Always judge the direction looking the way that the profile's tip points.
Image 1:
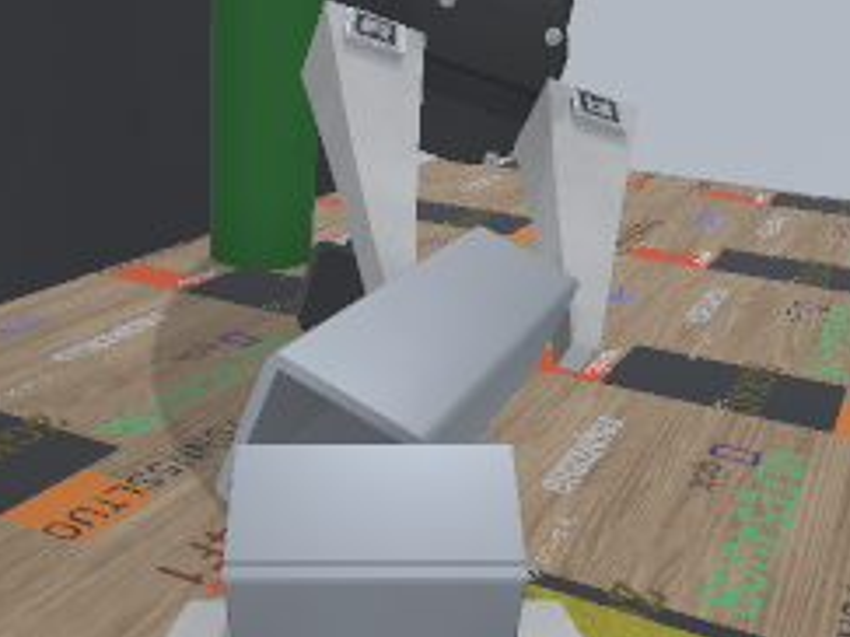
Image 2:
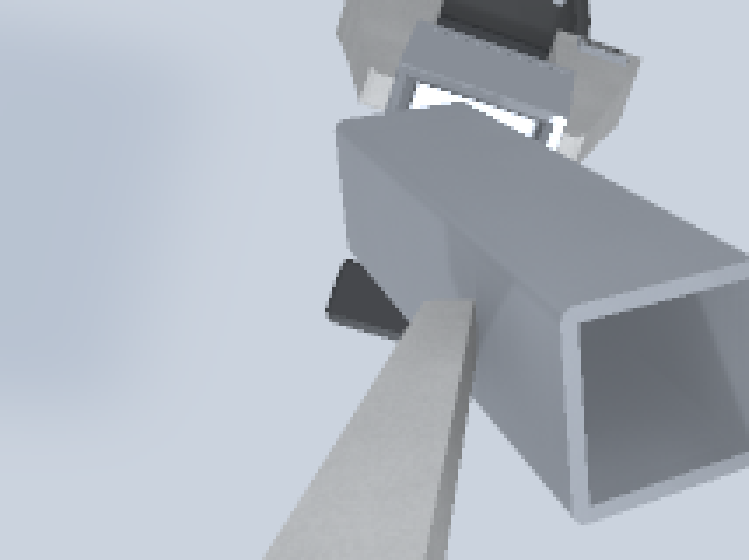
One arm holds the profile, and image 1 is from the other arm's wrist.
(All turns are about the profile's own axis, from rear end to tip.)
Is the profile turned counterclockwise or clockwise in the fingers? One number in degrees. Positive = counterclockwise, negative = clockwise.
+3.5
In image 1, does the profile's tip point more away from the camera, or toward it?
toward
